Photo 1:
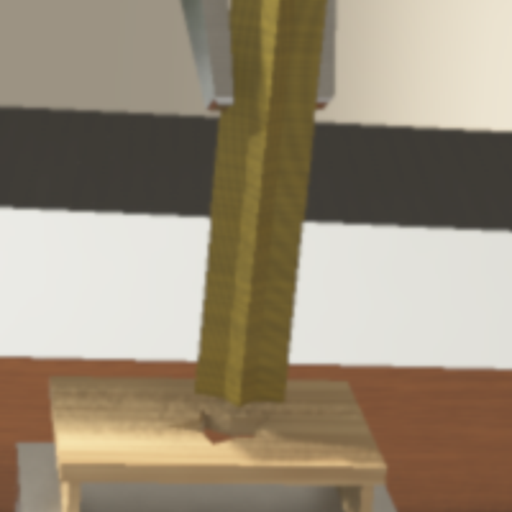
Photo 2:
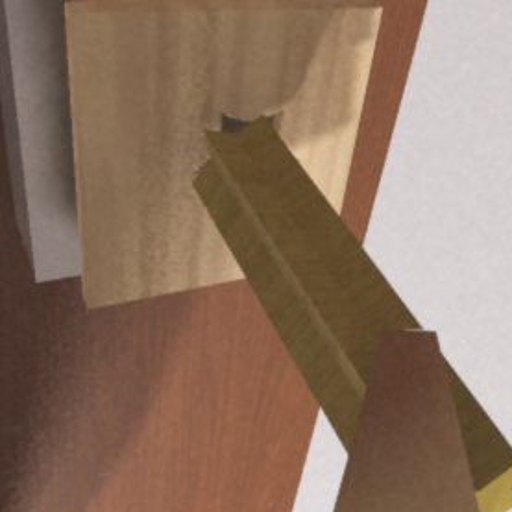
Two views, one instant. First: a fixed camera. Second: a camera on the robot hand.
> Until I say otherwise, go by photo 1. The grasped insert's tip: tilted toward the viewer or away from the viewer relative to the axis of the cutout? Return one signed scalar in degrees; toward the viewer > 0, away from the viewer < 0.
0.8
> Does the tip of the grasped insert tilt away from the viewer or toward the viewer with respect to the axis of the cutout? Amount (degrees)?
0.8° toward
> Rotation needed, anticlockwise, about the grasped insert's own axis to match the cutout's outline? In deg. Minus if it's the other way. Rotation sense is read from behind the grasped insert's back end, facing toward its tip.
-10.4
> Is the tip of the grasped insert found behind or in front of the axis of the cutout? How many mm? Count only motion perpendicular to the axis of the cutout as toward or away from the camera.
6.4 mm behind
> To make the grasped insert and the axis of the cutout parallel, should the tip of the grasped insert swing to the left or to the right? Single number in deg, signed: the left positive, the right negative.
-2.7
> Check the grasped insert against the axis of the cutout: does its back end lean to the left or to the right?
right
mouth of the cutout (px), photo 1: (226, 426)
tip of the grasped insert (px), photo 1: (239, 393)
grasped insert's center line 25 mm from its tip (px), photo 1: (249, 296)
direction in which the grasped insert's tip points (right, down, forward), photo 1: [-0.11, 0.93, 0.35]
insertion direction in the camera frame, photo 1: [-0.06, 0.93, 0.37]
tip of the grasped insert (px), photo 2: (238, 157)
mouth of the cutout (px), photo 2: (251, 151)
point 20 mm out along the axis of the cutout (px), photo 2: (284, 202)
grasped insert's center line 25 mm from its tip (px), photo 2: (281, 222)
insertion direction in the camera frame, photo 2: [-0.50, -0.65, 0.58]
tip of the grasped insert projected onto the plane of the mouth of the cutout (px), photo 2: (227, 141)
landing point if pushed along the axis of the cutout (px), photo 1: (238, 419)
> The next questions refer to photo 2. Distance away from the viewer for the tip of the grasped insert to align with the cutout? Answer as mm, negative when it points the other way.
6.3
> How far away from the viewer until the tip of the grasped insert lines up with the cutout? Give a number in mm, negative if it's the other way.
6.3
